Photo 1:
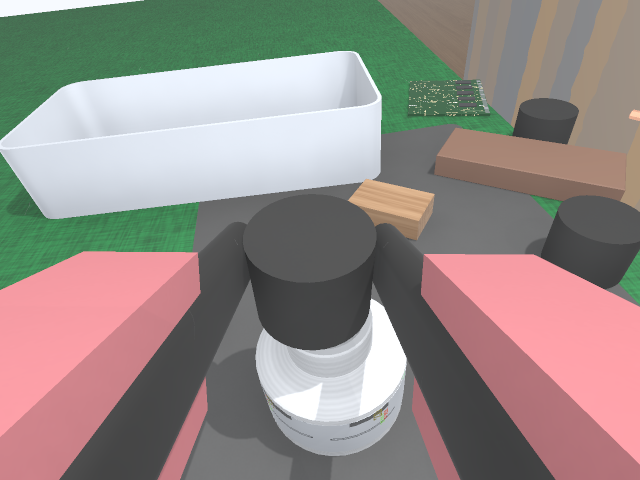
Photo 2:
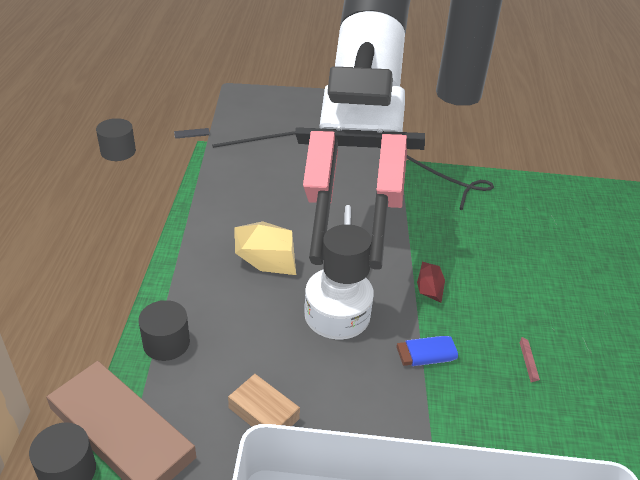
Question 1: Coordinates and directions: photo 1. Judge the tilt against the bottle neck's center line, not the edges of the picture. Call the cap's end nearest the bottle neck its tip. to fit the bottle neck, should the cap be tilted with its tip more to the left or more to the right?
right
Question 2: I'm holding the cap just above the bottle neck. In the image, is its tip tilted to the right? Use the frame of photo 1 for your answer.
No
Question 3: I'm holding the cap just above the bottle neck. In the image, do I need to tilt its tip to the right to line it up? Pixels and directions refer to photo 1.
Yes
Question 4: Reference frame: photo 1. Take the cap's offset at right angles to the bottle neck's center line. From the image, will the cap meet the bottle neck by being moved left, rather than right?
No
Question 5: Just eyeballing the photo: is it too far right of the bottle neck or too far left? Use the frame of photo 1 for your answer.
It's too far left.
